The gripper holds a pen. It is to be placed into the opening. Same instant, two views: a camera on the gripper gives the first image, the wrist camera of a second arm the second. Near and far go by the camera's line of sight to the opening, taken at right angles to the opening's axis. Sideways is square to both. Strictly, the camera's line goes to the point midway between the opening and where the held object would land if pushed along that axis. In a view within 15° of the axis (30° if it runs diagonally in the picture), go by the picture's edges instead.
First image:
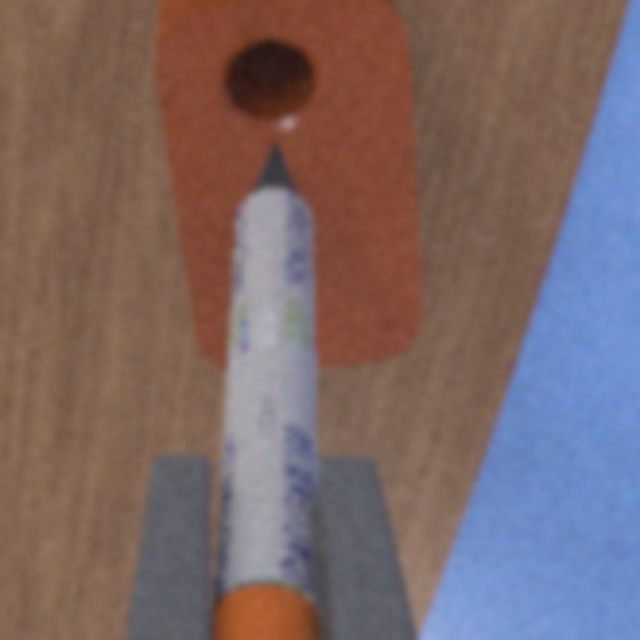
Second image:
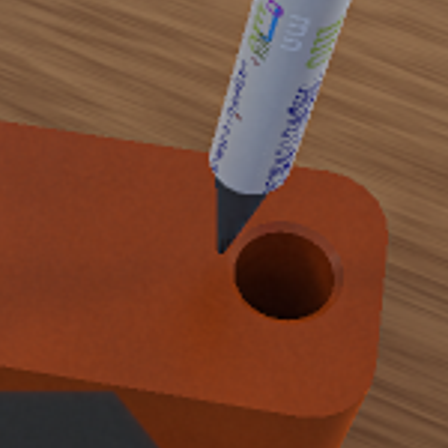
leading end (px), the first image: [275, 146]
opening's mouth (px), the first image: [271, 84]
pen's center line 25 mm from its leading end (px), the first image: [274, 228]
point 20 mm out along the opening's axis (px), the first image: [277, 145]
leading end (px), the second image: [221, 251]
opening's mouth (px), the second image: [285, 271]
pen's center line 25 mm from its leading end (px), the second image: [252, 152]
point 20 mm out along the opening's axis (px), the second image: [310, 201]
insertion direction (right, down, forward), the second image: [0.04, 0.45, 0.89]
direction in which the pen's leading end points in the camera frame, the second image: [0.01, 0.49, 0.87]
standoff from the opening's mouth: 2.5 mm
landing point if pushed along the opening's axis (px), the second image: [218, 259]
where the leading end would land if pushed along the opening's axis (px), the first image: [275, 138]
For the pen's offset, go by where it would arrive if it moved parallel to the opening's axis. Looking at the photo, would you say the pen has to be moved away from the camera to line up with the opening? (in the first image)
No
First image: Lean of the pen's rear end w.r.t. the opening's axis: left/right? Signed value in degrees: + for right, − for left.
-3
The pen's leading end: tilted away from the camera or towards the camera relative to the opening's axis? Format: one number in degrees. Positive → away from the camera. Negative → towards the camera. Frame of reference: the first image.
1
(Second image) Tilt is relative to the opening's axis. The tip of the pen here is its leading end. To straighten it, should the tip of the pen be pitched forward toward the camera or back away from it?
The tip should be pitched back away from the camera.
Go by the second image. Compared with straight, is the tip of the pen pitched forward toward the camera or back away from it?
The tip is pitched forward toward the camera.
